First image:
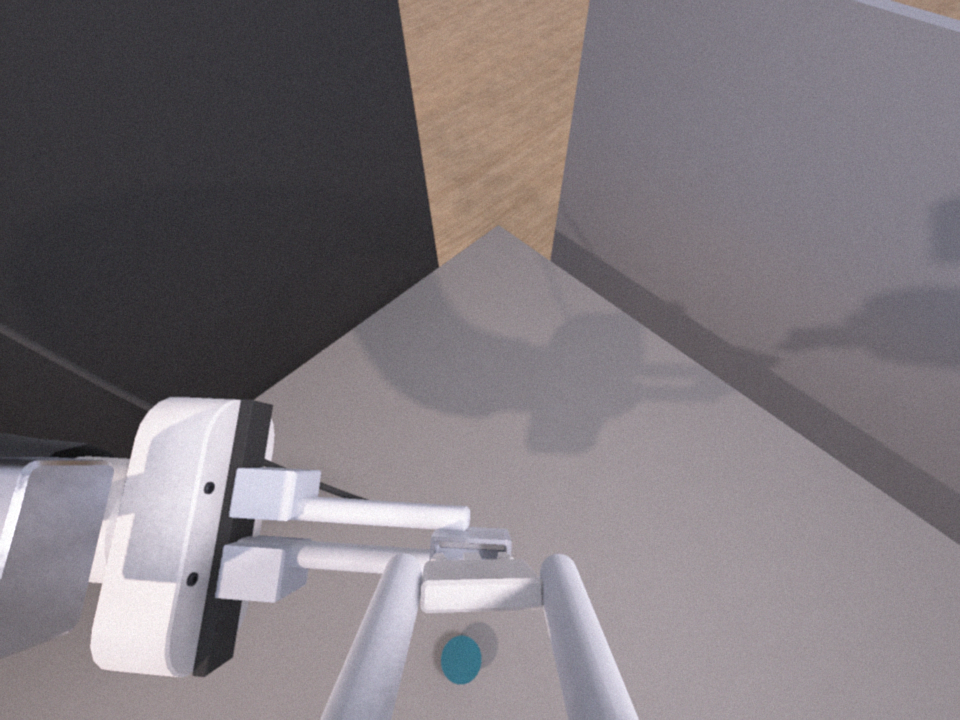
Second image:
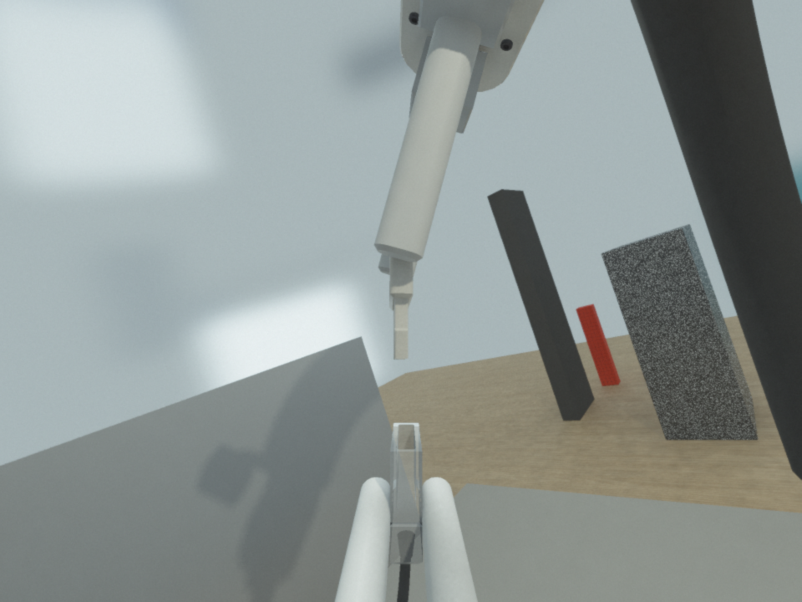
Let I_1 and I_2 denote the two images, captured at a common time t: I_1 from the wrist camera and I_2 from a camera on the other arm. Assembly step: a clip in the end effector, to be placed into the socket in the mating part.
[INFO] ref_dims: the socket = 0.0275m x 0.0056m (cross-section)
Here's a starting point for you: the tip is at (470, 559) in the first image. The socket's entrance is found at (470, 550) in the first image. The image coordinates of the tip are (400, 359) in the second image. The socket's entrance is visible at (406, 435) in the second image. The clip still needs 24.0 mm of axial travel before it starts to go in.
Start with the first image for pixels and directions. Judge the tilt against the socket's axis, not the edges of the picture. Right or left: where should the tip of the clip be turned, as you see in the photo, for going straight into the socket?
right
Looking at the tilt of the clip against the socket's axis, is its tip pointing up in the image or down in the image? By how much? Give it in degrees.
0°
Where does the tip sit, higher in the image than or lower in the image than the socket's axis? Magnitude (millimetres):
1.9 mm higher
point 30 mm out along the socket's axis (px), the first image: (468, 569)
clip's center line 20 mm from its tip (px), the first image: (475, 574)
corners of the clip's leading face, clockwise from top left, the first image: (434, 552), (505, 551), (505, 565), (434, 566)
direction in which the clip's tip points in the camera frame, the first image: [-0.11, 0.23, 0.97]
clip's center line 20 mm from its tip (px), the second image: (400, 298)
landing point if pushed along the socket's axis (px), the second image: (400, 435)
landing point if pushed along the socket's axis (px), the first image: (472, 545)
